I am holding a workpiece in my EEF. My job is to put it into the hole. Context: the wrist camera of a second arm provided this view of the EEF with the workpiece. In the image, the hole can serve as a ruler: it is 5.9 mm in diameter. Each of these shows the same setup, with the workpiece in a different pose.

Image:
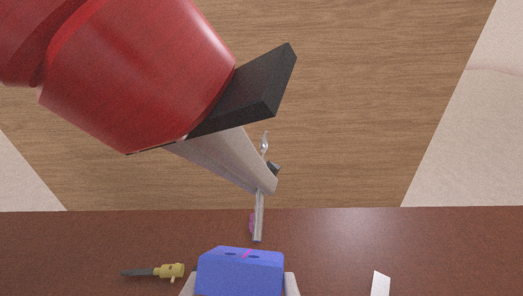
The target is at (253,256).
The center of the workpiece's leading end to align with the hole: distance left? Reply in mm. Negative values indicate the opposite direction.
0.8
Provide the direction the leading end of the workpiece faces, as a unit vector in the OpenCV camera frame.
[-0.07, 0.94, -0.34]
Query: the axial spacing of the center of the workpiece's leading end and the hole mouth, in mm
7.0 mm

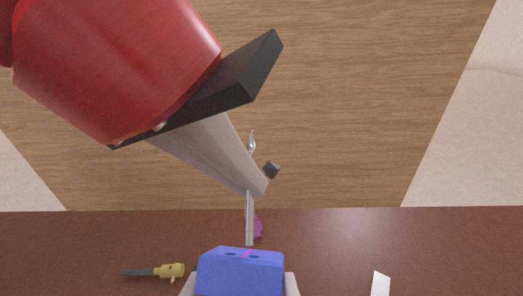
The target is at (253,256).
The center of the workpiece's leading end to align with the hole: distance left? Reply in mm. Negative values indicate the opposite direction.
-3.0
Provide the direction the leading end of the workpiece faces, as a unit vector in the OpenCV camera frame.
[-0.01, 0.95, -0.31]
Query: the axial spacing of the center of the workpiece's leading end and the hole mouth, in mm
5.1 mm

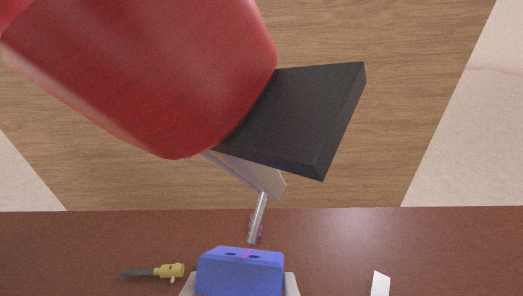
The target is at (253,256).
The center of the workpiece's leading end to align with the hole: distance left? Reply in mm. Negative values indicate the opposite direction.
-2.2
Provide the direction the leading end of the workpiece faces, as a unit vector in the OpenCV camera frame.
[-0.29, 0.96, -0.08]
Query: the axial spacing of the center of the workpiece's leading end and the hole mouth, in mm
6.6 mm

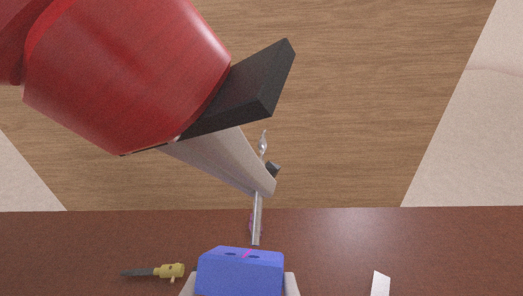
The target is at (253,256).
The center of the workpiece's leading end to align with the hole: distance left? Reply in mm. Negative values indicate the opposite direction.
0.0
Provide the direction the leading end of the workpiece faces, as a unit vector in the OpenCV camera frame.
[-0.08, 0.96, -0.26]
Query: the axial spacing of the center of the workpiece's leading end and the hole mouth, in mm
5.3 mm

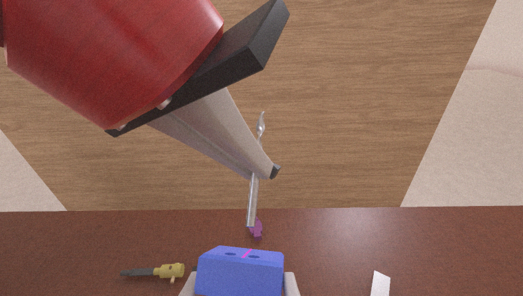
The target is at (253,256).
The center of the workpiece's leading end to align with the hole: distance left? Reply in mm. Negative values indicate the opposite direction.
-3.1
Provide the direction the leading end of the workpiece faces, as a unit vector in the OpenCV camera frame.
[-0.10, 0.97, -0.22]
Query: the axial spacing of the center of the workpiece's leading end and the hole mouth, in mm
13.9 mm
